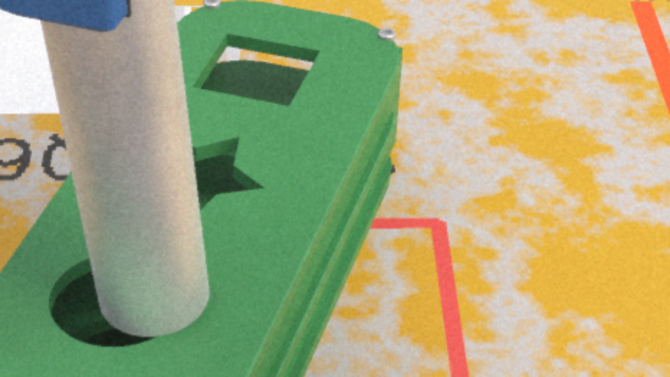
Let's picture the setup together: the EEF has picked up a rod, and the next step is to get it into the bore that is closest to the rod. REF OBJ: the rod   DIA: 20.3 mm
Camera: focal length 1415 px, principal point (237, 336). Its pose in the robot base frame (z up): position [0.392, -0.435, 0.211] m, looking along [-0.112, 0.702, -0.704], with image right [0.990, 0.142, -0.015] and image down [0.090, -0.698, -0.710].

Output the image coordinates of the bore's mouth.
(118, 298)
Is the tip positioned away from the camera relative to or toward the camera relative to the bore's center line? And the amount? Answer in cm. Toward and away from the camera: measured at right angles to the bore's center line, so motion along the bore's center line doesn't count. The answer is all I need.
Toward, 0.11 cm
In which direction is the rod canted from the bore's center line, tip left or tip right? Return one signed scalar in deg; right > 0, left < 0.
3
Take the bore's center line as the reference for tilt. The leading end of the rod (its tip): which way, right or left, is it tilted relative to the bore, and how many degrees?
Right, 3°
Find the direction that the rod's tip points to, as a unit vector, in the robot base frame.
[0.04, 0.08, -1.00]
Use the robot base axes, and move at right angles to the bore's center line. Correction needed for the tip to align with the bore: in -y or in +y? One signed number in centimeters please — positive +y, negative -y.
-0.06
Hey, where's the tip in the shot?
(154, 294)
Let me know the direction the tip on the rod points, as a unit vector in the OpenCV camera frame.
[0.07, 0.66, 0.75]
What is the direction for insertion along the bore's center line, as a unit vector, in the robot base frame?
[0.00, 0.00, -1.00]
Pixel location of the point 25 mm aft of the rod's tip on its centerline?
(137, 194)
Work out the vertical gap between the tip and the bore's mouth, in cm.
0.11 cm
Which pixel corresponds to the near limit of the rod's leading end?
(158, 336)
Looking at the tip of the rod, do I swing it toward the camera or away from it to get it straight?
Toward
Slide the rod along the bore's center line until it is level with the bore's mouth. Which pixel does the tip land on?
(154, 299)
